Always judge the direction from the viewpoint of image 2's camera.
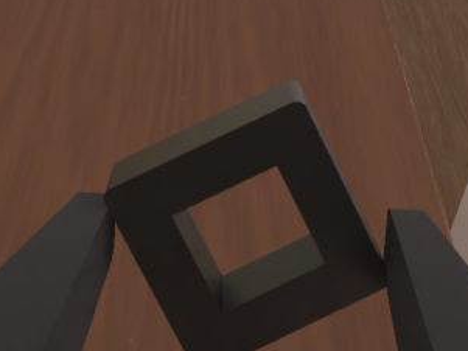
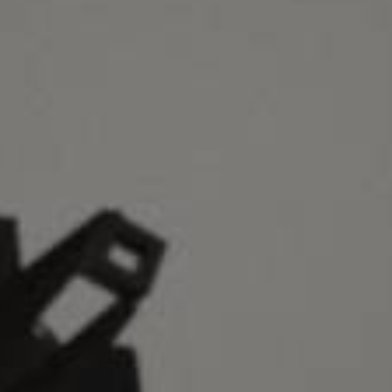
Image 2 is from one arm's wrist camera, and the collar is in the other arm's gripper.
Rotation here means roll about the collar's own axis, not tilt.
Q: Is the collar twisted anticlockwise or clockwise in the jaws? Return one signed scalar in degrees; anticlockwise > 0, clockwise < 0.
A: -29.2

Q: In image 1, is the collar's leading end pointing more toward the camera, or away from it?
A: Away

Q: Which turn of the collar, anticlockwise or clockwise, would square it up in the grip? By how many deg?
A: Anticlockwise, 29.2°
